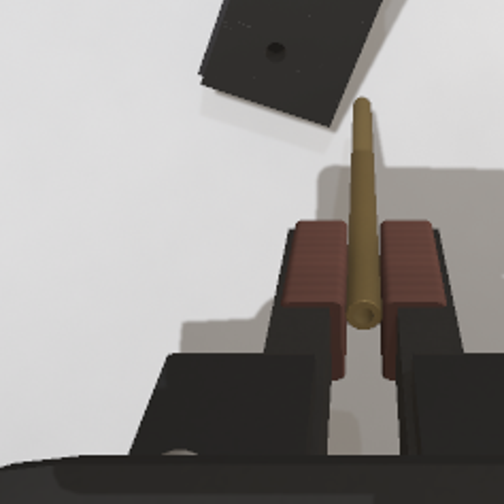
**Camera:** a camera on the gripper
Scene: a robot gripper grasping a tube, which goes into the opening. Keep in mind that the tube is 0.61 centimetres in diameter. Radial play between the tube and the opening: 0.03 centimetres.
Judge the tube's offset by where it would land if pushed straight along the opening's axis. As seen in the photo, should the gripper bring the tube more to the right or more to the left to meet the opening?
It should bring it more to the left.
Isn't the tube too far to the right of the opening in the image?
Yes
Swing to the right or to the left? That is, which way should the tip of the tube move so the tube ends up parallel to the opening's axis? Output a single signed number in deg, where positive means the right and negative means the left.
-8
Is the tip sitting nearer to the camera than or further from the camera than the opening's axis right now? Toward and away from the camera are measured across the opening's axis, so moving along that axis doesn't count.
Further
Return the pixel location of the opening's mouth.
(275, 52)
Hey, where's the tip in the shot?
(362, 105)
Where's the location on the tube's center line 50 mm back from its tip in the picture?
(362, 174)
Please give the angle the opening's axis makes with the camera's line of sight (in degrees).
14 degrees
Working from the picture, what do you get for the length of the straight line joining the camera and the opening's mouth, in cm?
18.4 cm
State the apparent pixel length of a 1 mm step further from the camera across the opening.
3.1
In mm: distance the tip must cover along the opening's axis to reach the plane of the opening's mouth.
Hard to tell from nearly end-on: roughly 0 to 5 mm. A side view would settle it.
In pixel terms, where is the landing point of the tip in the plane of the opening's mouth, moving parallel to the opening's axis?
(361, 104)
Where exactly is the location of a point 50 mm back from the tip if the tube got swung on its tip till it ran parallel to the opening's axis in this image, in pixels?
(391, 170)
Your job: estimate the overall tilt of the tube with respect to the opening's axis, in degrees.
8 degrees
